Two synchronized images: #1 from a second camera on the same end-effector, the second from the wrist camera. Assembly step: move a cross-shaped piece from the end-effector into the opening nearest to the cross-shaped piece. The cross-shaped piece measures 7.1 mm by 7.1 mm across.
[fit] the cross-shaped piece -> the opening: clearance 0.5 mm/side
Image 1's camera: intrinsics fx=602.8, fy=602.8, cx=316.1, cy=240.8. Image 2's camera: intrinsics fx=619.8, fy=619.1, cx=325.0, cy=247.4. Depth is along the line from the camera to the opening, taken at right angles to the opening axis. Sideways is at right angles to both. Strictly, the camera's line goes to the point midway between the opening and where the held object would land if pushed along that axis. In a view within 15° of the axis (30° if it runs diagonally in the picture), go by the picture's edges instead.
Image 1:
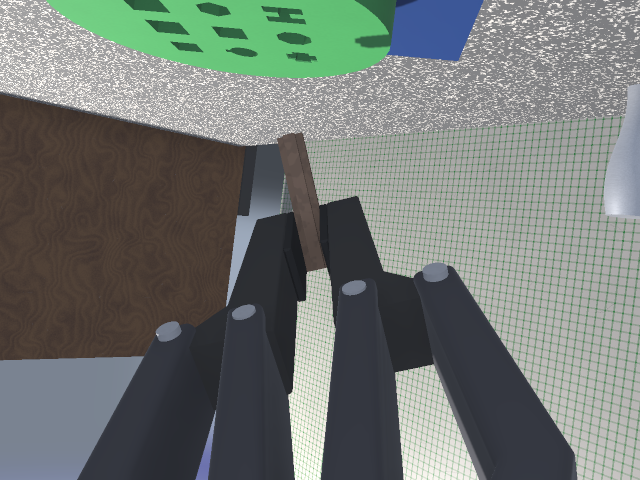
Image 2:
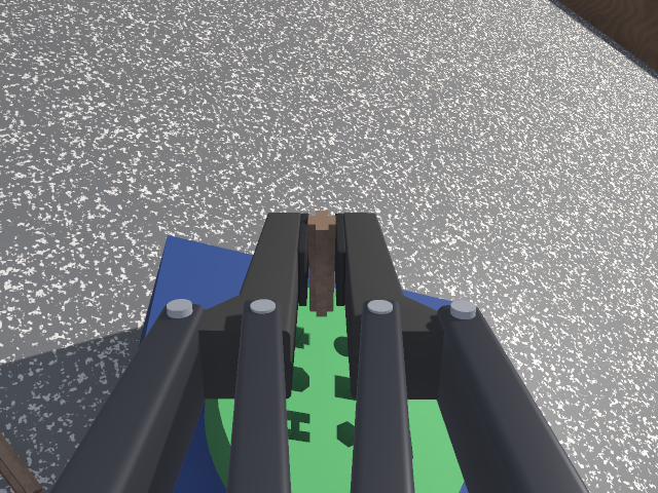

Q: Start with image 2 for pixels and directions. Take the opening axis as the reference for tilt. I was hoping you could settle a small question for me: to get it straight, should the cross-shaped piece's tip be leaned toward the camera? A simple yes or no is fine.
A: Yes
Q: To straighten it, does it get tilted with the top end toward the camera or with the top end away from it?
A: Top away
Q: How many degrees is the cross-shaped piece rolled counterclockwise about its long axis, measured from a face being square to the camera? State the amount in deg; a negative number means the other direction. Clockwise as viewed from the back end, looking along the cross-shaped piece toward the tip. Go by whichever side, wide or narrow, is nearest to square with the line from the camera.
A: 0
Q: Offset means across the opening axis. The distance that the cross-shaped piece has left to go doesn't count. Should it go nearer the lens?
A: No
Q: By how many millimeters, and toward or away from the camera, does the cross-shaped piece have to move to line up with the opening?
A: 3.8 mm away from the camera.
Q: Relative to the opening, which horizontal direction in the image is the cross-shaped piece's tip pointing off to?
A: Right
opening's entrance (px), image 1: (302, 57)
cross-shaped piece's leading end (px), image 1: (290, 136)
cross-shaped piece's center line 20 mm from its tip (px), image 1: (306, 206)
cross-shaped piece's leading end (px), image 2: (321, 307)
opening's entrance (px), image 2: (297, 336)
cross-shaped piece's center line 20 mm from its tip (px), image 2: (321, 264)
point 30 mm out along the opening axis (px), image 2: (329, 283)
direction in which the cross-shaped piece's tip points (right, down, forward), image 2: [-0.01, 0.67, 0.74]
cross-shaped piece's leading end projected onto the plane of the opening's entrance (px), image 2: (297, 347)
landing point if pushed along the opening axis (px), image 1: (300, 52)
